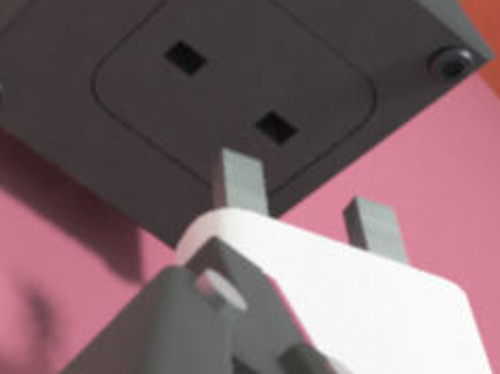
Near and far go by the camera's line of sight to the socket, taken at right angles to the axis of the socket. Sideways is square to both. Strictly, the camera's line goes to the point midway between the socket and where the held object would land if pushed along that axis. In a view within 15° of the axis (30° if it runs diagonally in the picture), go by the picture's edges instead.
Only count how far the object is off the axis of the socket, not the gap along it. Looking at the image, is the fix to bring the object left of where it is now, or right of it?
The fix is to bring it left.
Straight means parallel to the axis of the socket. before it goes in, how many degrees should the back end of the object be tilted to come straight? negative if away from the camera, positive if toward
+2.9°
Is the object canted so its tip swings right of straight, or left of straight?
Right
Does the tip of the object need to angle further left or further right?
Further left
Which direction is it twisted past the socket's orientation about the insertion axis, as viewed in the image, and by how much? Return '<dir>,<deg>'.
counterclockwise,19.8
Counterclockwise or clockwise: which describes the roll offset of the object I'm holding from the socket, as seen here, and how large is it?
Counterclockwise, 19.8°.
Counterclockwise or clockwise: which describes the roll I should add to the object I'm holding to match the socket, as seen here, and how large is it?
Clockwise, 19.8°.
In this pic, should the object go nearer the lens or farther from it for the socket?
Nearer
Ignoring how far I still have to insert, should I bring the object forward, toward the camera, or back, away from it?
I should bring it forward.
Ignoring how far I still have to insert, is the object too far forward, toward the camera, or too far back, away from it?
It's too far back.
